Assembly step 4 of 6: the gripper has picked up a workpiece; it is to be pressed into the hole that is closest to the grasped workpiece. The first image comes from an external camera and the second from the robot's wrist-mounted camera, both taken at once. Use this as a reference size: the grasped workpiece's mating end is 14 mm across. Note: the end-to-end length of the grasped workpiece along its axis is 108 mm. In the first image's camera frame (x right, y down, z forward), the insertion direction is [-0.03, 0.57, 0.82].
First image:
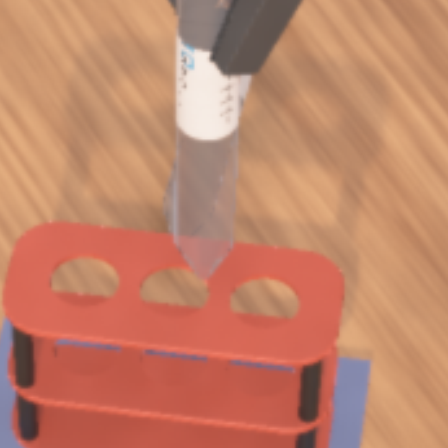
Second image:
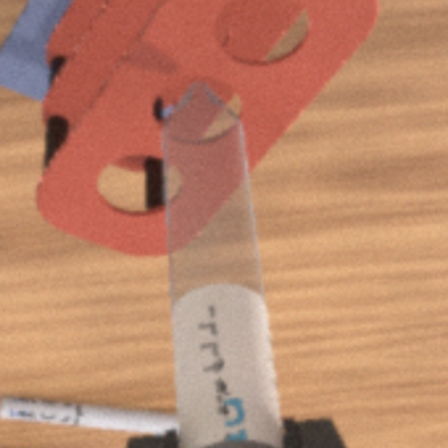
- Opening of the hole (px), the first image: (174, 290)
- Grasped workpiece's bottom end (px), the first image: (203, 274)
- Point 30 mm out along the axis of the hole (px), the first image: (175, 206)
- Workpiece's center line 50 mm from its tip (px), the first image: (207, 128)
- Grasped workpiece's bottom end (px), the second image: (198, 88)
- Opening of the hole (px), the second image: (197, 111)
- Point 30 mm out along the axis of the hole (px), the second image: (207, 224)
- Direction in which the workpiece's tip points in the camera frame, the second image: [-0.10, -0.78, 0.62]
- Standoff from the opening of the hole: 3 mm
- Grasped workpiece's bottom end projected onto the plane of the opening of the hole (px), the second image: (197, 79)
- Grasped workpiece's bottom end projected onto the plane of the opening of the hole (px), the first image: (203, 281)
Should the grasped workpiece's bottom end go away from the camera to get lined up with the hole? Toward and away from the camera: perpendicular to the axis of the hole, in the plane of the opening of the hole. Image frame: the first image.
No
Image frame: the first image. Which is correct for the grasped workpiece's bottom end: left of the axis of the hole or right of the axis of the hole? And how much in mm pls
Right, 7 mm
